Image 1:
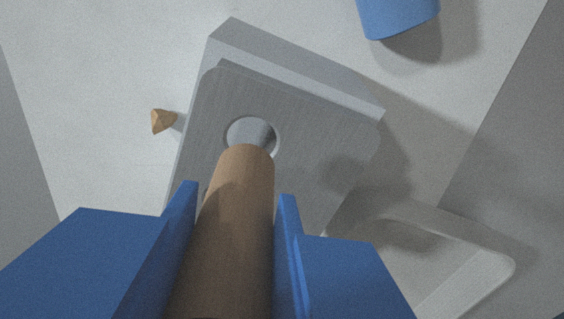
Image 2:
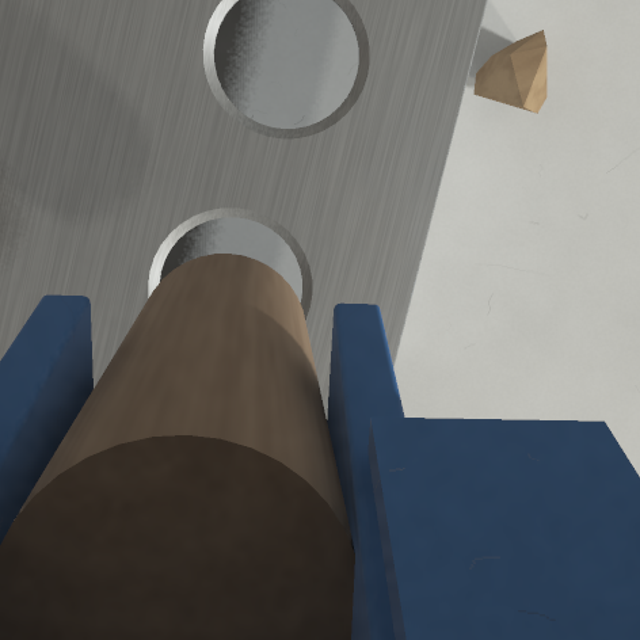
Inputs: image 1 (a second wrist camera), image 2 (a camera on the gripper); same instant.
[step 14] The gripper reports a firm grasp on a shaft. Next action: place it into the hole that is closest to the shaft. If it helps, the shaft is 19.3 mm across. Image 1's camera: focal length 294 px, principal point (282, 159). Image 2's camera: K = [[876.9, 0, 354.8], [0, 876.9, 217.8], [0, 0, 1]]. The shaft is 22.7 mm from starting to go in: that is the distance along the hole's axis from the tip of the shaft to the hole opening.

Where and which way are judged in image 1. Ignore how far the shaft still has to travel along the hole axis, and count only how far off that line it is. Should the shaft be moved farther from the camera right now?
Yes
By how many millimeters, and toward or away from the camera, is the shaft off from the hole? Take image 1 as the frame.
1.4 mm toward the camera.
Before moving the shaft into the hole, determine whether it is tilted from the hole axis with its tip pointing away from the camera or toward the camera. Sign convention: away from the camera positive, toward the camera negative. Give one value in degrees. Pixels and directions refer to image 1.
1.4
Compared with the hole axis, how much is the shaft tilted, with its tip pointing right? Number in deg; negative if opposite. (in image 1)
1.5
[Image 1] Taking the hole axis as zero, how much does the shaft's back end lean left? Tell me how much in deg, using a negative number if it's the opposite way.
1.5
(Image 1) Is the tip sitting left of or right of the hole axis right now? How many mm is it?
0.5 mm left
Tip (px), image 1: (246, 168)
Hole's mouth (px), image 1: (251, 140)
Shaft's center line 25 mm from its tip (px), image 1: (236, 218)
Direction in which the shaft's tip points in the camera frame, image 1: [0.00, -0.50, 0.87]
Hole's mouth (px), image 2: (231, 289)
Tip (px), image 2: (224, 334)
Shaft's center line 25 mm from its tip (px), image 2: (212, 405)
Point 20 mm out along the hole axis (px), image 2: (221, 318)
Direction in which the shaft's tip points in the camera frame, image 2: [-0.11, -0.12, 0.99]
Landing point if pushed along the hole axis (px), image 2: (234, 298)
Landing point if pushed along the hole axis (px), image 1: (250, 137)
